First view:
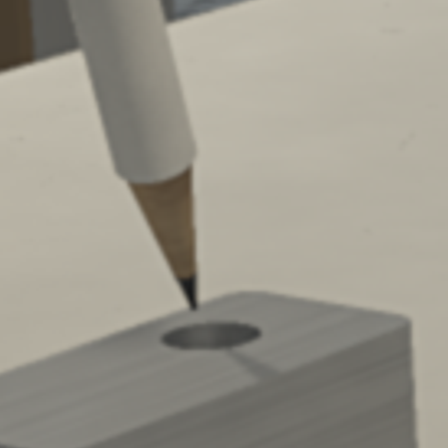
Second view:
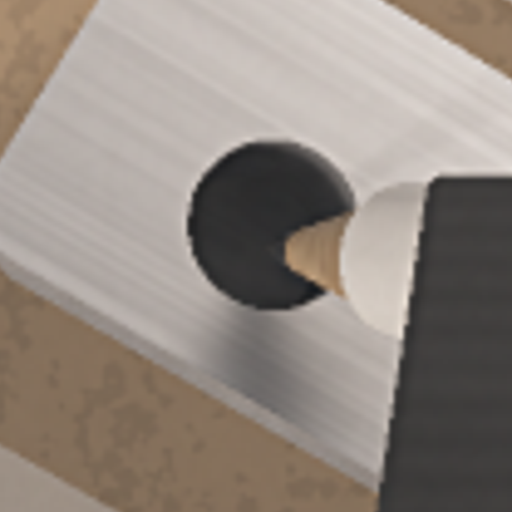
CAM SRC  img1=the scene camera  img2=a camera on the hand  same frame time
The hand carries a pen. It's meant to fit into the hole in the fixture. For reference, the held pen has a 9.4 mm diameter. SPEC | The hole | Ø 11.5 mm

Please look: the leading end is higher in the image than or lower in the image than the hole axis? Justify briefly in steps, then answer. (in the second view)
Leading end at (273, 248), hole at (274, 225)
Gap along the axis ≈ 3.2 mm
Pushed straight in, it lands at (269, 251)
Its miss has a component of 26.6 px toward the bottom of the picture
Scale that way ≈ 14.94 px/mm
Offset = 26.6 / 14.94 = 1.8 mm
Answer: Lower
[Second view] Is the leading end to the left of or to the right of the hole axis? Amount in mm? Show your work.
Leading end at (273, 248), hole at (274, 225)
Gap along the axis ≈ 3.2 mm
Pushed straight in, it lands at (269, 251)
Its miss has a component of 4.7 px left
Scale that way ≈ 15.05 px/mm
Offset = 4.7 / 15.05 = 0.3 mm
Answer: Left, 0.3 mm
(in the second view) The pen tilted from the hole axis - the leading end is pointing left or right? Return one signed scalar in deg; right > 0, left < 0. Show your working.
Leading end at (273, 248)
10 mm back along its center line: (338, 254)
If it were straight, that would be at (285, 240)
The difference has a component of 54.5 px right
At about 16.02 px/mm, that's 54.5 / 16.02 = 3.4 mm
Its tail end leans asin(3.4 / 10) = 20° that way, so its leading end points left
Answer: -20
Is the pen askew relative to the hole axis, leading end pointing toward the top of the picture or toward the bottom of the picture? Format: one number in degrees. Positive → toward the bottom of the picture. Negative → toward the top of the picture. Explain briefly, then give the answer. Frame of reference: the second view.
Leading end at (273, 248)
10 mm back along its center line: (338, 254)
If it were straight, that would be at (285, 240)
The difference has a component of 13.0 px toward the bottom of the picture
At about 15.94 px/mm, that's 13.0 / 15.94 = 0.8 mm
Its tail end leans asin(0.8 / 10) = 5° that way, so its leading end points toward the top of the picture
Answer: -5
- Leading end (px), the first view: (194, 307)
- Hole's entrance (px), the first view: (211, 336)
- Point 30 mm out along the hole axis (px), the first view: (193, 74)
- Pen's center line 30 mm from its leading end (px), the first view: (135, 82)
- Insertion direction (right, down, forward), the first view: [0.07, 0.96, 0.29]
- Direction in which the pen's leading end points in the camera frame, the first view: [0.21, 0.79, 0.57]
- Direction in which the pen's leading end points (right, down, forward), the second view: [-0.53, -0.06, 0.85]
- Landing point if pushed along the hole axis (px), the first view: (196, 335)
